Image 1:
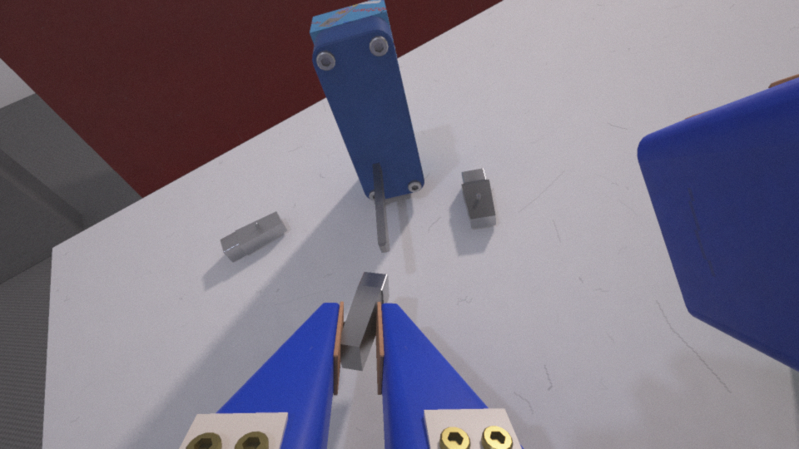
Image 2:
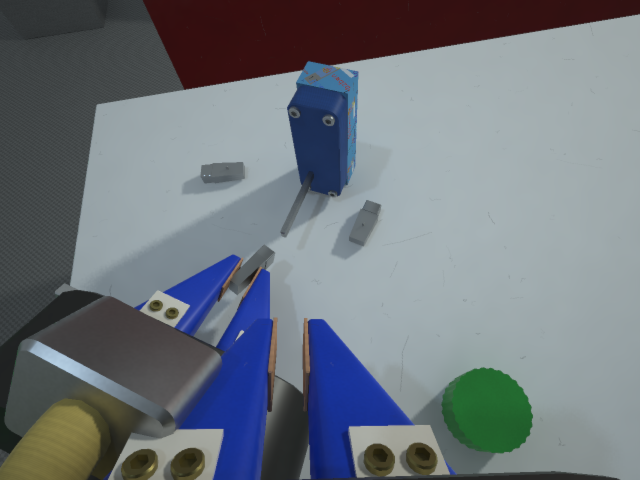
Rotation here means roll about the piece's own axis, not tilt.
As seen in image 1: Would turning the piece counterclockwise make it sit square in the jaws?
no
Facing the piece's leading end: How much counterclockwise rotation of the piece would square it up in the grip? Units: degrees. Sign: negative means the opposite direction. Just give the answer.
6
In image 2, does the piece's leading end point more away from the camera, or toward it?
away
